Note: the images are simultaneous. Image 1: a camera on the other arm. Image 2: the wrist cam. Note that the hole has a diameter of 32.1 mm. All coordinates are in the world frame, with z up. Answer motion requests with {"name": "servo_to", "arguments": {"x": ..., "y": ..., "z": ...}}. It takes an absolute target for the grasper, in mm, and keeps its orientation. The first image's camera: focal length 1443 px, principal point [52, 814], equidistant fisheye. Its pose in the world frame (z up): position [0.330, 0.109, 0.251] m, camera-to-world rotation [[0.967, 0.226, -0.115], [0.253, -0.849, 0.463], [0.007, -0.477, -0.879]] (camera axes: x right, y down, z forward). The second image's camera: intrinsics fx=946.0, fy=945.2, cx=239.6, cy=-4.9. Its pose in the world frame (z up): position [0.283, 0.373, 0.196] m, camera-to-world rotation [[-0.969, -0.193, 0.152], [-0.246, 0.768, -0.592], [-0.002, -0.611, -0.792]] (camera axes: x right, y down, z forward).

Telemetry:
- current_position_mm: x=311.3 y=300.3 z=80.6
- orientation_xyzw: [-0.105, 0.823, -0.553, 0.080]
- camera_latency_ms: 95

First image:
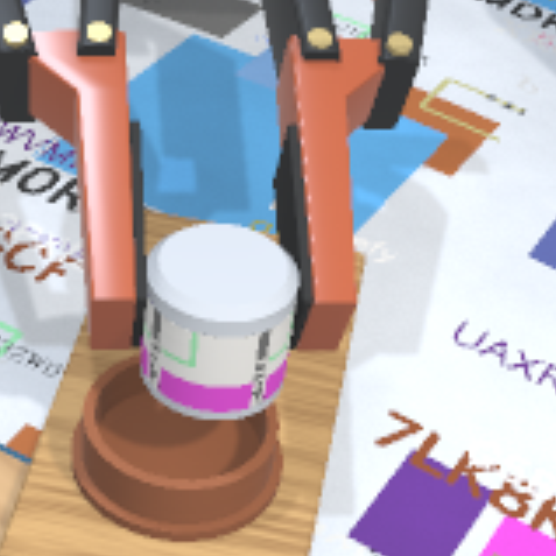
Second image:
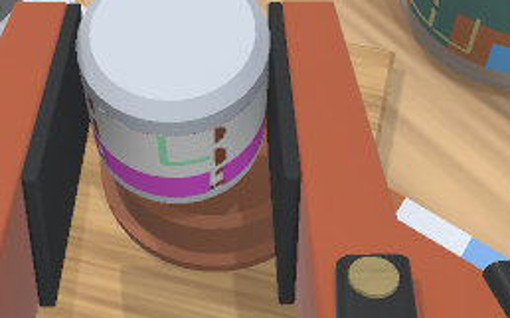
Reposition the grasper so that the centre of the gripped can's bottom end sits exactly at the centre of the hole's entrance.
{"name": "servo_to", "arguments": {"x": 307.2, "y": 294.5, "z": 74.7}}
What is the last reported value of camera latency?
95 ms
